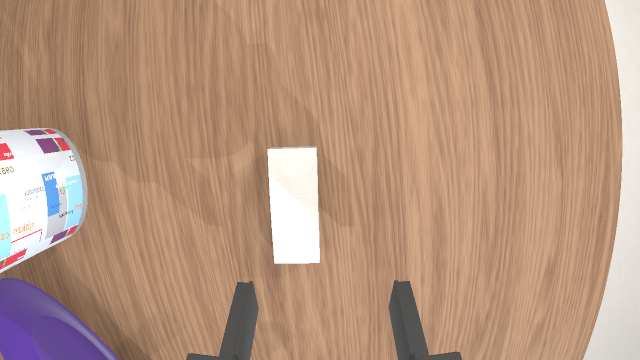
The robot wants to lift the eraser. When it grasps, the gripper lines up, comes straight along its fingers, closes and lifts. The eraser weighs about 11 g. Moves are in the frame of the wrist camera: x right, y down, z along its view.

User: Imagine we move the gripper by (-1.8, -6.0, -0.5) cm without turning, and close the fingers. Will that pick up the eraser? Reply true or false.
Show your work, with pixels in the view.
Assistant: Open fingertips: (208, 155) and (351, 152)
Their height above the table: 2.8 cm
Way in: clear.
Between the pads: nothing. They close 1.4 cm short of it.
Answer: false
